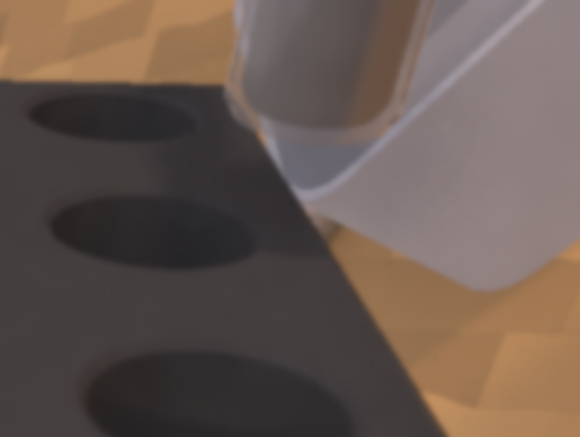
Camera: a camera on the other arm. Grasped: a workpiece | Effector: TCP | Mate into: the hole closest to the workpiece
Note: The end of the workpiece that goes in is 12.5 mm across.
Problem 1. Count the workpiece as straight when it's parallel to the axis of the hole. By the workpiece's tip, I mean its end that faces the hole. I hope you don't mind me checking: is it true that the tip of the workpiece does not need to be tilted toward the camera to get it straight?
No

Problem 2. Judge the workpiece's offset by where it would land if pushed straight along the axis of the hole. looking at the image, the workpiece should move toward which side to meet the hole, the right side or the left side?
the left side
